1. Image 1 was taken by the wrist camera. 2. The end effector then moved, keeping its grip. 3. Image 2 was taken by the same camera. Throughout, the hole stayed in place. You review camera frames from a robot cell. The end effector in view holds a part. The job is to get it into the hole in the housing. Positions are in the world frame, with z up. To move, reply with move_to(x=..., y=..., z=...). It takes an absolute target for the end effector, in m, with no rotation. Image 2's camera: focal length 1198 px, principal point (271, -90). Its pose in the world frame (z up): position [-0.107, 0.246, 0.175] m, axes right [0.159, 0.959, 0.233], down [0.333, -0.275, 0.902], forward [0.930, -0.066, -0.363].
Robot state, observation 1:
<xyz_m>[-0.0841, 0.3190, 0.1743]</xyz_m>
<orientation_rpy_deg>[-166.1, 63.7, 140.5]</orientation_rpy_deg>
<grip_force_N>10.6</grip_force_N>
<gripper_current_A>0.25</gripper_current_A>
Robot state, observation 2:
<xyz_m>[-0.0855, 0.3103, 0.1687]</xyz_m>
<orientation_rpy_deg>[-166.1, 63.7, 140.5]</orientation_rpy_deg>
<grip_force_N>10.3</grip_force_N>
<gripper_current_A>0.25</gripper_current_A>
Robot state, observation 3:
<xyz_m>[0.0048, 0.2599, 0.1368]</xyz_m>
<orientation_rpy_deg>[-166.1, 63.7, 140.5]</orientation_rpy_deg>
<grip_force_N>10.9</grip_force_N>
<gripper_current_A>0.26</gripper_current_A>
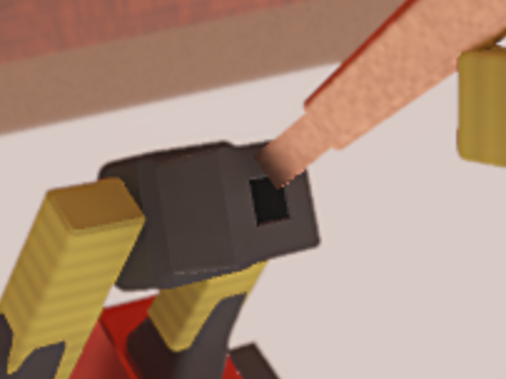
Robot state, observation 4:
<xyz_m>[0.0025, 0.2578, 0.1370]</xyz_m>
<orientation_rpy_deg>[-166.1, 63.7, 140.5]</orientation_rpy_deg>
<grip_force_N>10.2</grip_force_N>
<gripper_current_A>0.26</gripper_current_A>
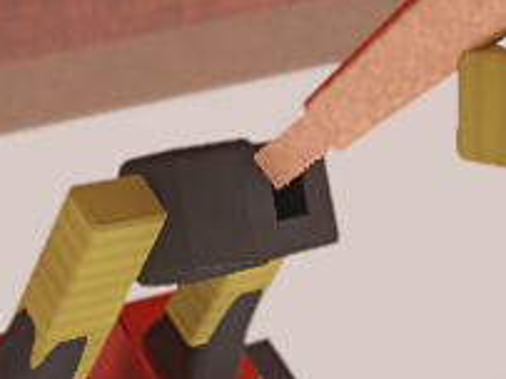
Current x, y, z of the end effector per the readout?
[0.0025, 0.2578, 0.1370]
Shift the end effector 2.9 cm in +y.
move_to(x=0.0025, y=0.2868, z=0.1370)
